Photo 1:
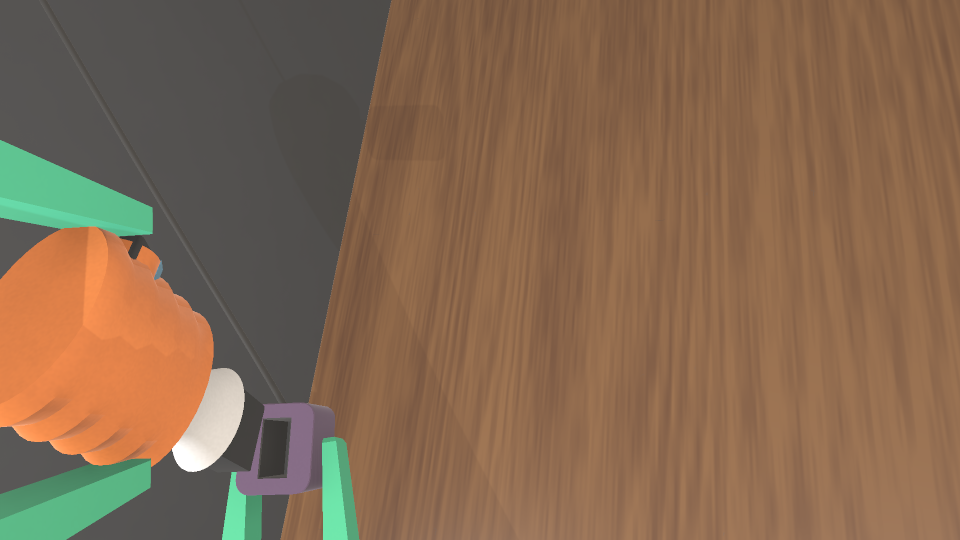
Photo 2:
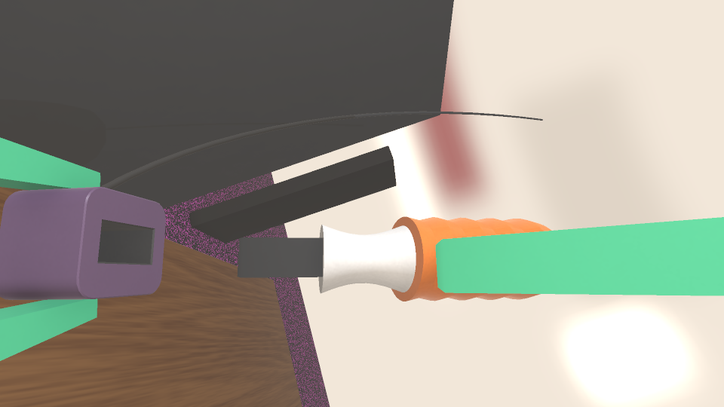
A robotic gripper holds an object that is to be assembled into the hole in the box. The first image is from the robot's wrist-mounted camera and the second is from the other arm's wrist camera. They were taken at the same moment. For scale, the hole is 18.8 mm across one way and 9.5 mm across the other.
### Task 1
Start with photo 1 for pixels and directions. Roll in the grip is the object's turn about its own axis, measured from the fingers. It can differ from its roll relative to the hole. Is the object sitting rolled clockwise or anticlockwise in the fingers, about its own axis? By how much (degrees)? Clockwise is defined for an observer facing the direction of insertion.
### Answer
0°

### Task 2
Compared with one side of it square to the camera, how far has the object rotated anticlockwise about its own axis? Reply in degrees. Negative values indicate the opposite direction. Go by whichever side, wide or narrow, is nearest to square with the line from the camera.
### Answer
29

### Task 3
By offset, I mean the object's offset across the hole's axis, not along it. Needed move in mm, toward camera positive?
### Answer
-4.3 mm

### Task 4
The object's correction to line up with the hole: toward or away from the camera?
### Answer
Away

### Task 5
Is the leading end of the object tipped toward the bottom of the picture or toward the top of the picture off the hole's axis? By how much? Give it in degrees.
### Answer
down, 16°

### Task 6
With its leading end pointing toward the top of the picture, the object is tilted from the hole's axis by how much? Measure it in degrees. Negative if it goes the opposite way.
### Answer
-16

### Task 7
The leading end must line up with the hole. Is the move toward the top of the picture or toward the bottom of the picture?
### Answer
down

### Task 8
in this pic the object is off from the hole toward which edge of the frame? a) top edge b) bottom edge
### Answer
a
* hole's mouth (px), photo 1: (274, 447)
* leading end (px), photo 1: (243, 439)
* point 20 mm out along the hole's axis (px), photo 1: (244, 448)
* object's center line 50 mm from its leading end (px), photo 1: (134, 369)
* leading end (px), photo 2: (243, 258)
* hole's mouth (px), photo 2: (129, 244)
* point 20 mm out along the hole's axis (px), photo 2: (202, 242)
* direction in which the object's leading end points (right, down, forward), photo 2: [-0.99, -0.02, -0.15]
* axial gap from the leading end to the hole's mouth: 0.0297 m
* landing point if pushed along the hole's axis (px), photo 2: (134, 261)
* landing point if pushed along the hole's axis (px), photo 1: (287, 439)

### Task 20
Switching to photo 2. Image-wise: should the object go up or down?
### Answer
Up

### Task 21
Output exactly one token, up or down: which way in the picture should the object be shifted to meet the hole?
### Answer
up
